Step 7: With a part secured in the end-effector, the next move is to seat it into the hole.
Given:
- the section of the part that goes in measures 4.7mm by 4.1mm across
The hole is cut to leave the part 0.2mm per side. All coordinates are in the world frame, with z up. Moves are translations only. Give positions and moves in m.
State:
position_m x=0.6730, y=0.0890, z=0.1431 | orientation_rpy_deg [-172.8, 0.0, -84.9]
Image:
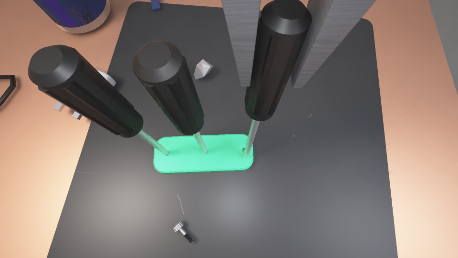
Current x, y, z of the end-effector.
x=0.6730, y=0.0890, z=0.1431

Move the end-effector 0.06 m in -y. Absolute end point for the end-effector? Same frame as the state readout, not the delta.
x=0.6730, y=0.0290, z=0.1431
